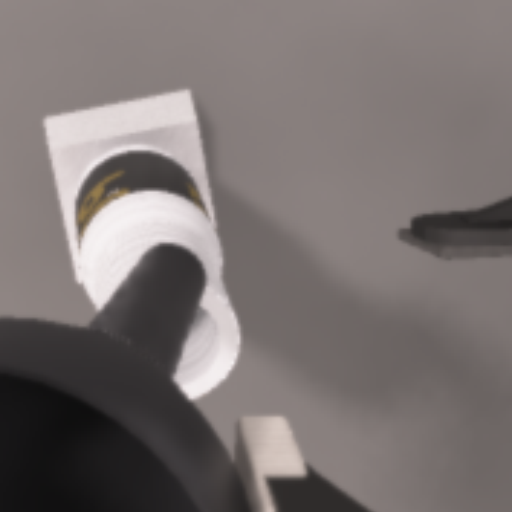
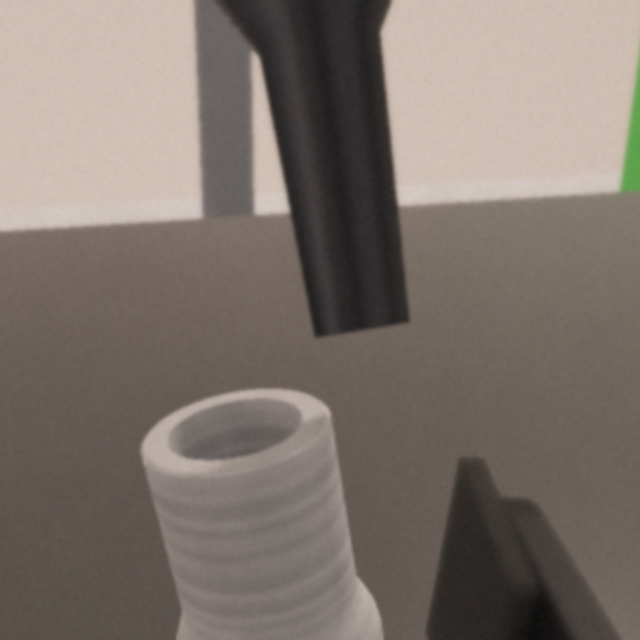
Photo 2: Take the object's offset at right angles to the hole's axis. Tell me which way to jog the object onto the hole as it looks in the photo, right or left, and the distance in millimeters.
Left, 18 millimeters

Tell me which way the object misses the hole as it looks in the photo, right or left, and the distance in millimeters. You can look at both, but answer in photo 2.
Right, 18 millimeters

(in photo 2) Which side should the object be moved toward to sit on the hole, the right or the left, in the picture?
left

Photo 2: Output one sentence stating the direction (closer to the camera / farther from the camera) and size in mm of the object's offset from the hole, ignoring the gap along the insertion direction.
The object is 1 mm farther from the camera.

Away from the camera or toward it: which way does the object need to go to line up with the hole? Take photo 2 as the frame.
toward

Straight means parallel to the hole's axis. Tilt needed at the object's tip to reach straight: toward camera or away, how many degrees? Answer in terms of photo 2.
Away, 20°
